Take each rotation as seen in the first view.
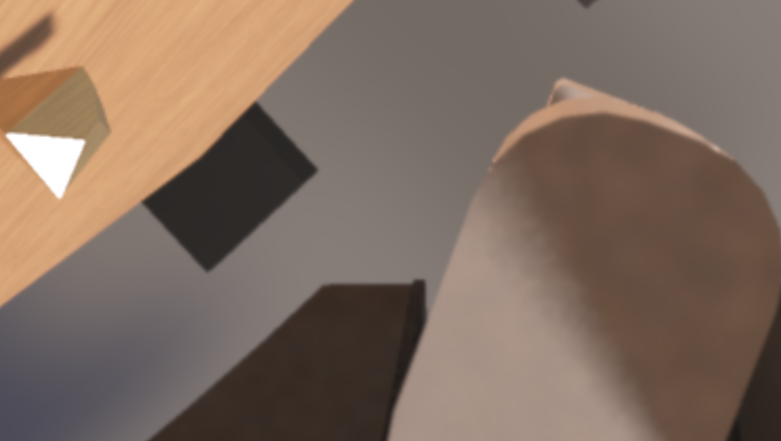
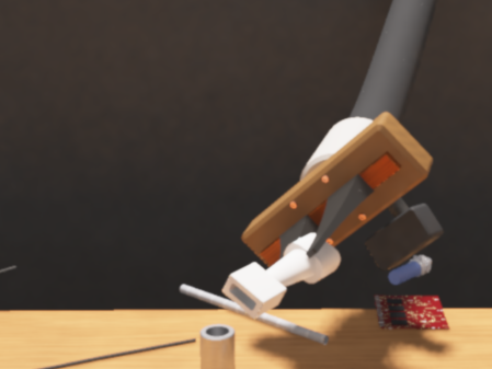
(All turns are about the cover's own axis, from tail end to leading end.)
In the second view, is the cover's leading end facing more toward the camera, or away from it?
Toward
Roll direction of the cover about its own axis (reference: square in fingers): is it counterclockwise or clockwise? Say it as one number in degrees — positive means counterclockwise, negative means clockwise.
-20
